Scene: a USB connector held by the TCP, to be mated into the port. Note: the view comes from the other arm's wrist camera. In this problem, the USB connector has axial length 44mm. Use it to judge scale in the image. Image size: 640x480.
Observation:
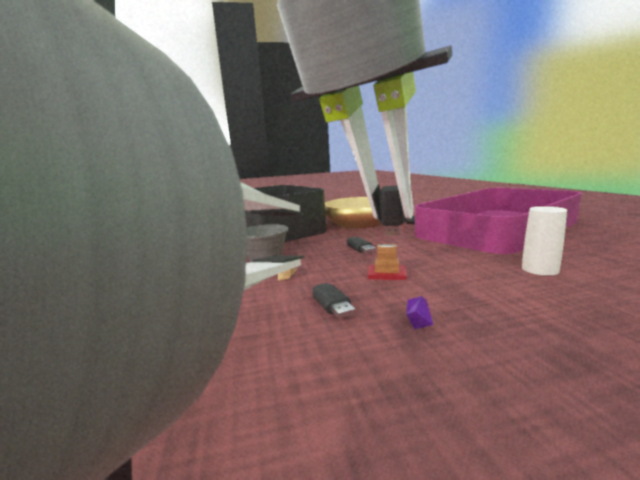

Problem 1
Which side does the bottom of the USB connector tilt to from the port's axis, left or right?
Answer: Right

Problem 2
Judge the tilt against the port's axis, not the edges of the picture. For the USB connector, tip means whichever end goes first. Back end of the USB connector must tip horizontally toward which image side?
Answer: Right
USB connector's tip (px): (392, 234)
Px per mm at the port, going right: 1.2
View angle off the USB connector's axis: 54.1 degrees

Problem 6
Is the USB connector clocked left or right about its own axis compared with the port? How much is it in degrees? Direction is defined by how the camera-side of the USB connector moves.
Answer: Can't tell exactly from this view: somewhere between 29.0 degrees left and 4.0 degrees right. A closer look or another angle would help.
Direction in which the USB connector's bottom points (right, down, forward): [0.17, 0.80, 0.58]
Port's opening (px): (386, 245)

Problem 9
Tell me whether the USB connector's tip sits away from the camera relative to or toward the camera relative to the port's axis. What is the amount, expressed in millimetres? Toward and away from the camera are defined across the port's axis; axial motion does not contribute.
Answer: Hard to tell from this view: somewhere between 0.0 mm and 13.0 mm away. A closer look or another angle would help.

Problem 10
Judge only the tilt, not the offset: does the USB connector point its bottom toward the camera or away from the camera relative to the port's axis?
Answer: Away

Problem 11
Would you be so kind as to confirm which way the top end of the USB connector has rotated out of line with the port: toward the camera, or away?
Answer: Toward
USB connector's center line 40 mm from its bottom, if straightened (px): (392, 187)
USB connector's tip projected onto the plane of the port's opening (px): (392, 244)

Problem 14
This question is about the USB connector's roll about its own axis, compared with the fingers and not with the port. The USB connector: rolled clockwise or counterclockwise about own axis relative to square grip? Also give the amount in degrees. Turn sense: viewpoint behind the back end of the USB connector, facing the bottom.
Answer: Can't tell exactly from this view: somewhere between 11.0 degrees clockwise and 21.0 degrees counterclockwise. I'd look again from closer, or from another side.
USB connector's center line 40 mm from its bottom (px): (391, 192)
